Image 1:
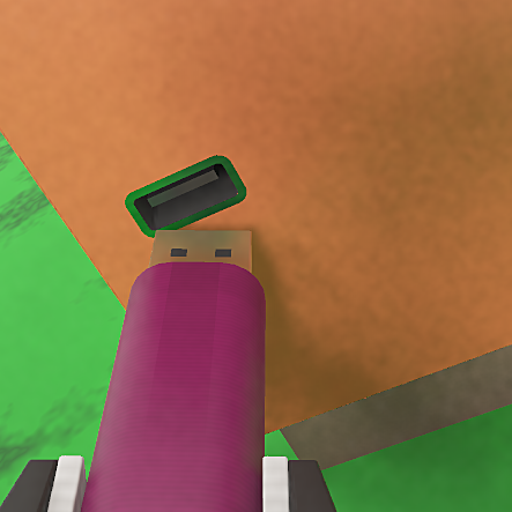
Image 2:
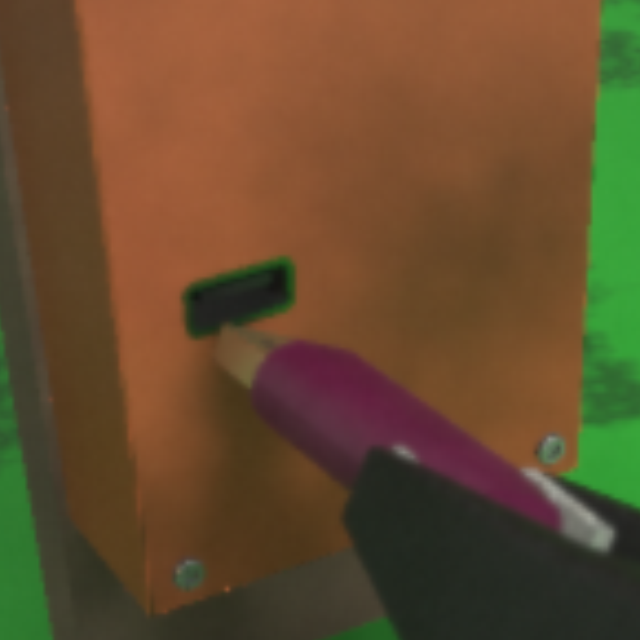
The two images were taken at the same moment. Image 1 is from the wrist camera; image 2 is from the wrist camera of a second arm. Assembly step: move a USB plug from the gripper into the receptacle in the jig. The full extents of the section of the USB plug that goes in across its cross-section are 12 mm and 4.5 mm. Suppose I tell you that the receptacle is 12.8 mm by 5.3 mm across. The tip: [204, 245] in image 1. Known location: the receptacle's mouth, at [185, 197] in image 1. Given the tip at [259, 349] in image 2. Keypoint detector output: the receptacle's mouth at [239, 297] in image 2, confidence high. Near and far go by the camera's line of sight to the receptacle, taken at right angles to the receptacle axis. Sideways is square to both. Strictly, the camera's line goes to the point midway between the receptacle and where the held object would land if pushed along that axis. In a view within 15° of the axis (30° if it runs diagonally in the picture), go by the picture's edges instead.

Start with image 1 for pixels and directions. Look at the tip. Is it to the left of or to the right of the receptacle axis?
Right
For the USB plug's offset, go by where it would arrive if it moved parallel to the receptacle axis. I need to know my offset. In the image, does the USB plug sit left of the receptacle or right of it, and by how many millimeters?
Right of it, 2.9 mm
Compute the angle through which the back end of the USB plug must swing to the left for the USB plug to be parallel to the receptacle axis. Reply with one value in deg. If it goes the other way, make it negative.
-1.4
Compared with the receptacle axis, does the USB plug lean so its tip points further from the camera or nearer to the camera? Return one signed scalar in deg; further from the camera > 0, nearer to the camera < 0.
2.6
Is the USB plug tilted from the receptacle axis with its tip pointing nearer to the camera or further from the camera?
Further
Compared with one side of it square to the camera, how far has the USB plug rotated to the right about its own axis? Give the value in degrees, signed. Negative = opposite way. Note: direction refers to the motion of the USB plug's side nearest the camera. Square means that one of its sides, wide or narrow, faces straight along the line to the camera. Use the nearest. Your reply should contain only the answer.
-7.0
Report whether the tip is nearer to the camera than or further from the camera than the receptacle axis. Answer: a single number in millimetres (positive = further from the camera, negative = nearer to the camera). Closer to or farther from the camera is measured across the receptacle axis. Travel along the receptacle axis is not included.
4.2
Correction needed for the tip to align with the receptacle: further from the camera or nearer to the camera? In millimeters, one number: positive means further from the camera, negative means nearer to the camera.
-4.2
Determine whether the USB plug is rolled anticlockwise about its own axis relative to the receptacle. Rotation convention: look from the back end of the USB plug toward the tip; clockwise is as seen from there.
No
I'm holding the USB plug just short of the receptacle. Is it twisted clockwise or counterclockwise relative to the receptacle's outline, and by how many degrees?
Clockwise, 26.5 degrees.
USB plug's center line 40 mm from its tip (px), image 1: [177, 471]
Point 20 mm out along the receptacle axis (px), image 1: [175, 290]
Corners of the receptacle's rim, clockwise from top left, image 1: [131, 200], [220, 161], [240, 194], [151, 232]
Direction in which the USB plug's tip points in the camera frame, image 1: [0.03, -0.47, 0.88]
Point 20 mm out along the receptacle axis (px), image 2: [320, 365]
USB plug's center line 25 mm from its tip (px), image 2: [364, 429]
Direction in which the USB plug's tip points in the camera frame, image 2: [-0.44, -0.48, 0.76]
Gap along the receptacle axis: 4.1 mm
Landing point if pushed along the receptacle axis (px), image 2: [244, 335]
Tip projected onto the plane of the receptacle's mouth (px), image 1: [205, 227]
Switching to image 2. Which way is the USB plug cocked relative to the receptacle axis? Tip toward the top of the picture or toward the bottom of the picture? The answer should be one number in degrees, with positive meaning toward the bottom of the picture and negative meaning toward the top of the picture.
2.1
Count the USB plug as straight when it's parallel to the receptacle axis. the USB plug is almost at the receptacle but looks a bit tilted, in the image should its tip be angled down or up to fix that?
its tip should be angled up.
